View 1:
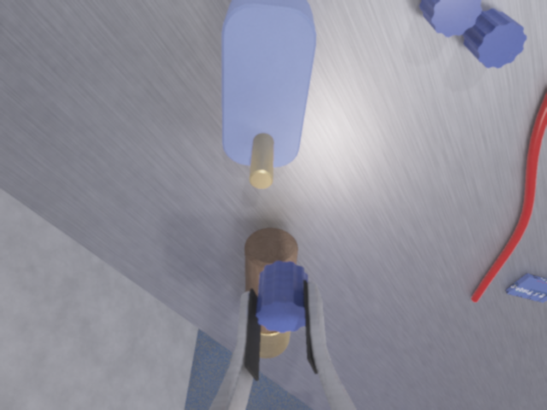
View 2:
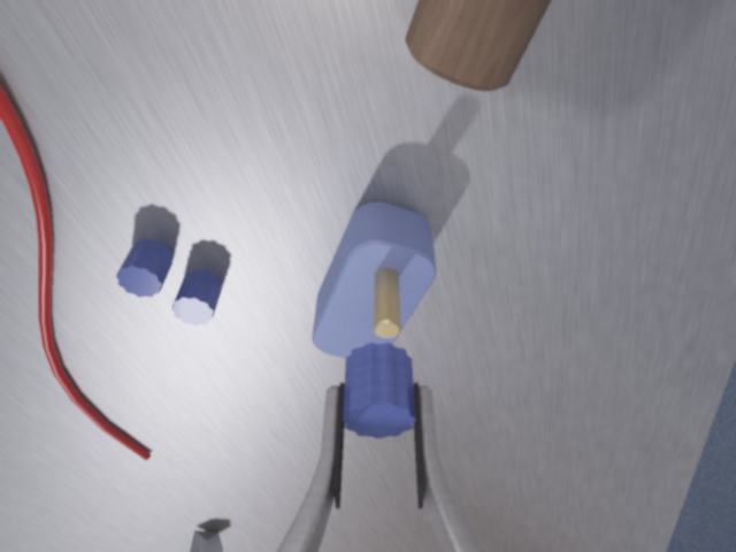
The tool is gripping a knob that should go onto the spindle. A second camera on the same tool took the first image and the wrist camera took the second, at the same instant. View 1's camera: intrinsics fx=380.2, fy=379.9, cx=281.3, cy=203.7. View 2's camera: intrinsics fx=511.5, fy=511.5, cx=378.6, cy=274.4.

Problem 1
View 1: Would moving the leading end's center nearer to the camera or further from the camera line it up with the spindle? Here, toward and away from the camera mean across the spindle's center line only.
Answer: nearer
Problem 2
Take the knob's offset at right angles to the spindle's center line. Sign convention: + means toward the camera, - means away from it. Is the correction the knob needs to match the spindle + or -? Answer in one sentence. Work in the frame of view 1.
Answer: The correction is +.
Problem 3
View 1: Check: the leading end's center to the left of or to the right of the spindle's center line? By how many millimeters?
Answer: 8.9 mm right
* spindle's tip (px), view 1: (261, 180)
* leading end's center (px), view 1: (283, 276)
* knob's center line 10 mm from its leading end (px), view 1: (283, 301)
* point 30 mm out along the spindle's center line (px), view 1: (257, 242)
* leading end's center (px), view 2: (378, 361)
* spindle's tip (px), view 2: (387, 330)
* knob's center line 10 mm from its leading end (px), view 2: (379, 397)
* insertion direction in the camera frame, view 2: [0.00, -0.68, 0.73]
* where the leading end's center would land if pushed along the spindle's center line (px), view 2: (378, 283)
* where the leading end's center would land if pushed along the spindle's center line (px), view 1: (283, 218)
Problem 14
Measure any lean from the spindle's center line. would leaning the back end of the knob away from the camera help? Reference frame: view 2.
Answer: no
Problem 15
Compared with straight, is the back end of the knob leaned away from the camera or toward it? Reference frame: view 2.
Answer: Away from the camera
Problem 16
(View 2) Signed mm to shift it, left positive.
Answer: -2.5 mm
